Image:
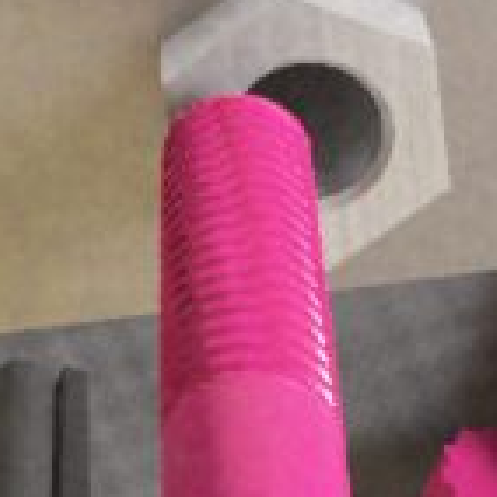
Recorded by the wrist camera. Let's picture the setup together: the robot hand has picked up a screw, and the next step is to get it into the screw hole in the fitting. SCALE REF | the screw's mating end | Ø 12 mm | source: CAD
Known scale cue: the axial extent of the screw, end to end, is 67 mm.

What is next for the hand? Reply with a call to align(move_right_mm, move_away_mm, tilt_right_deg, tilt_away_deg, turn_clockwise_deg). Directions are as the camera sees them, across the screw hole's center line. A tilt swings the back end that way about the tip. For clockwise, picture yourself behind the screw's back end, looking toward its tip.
align(5.8, 1.2, 2, -5, 0)
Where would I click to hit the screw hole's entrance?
(307, 136)
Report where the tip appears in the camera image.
(235, 154)
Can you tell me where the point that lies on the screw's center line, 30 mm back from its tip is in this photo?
(249, 408)
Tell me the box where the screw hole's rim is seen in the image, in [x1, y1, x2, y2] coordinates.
[230, 66, 384, 205]
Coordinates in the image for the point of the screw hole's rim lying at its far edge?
(317, 204)
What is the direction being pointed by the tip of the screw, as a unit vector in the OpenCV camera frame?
[0.04, -0.40, 0.92]
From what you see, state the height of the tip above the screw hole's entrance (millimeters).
3.4 mm
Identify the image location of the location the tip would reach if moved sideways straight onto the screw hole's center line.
(311, 157)
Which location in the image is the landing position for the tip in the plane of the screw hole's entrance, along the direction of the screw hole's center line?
(233, 134)
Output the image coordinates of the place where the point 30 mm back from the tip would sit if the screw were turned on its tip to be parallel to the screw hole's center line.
(261, 374)
